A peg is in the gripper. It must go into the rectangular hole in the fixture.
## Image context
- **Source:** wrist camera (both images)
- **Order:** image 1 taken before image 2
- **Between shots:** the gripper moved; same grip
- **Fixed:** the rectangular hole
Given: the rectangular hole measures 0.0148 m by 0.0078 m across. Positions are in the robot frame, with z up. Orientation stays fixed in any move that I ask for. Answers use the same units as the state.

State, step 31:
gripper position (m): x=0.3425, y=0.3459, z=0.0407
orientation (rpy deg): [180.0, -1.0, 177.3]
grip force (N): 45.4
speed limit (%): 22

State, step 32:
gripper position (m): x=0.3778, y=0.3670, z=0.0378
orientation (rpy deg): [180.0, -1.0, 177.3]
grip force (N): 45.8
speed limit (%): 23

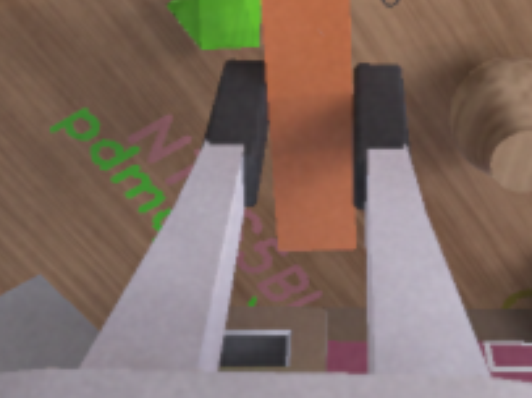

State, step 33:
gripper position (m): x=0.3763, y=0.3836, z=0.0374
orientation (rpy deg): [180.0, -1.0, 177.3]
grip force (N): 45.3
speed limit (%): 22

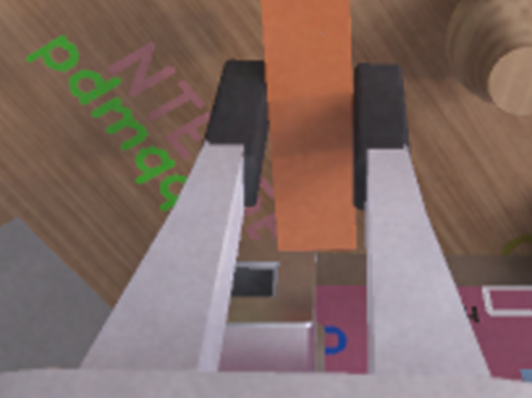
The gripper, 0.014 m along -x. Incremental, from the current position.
x=-0.0140, y=0.0000, z=0.0000
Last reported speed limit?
22%
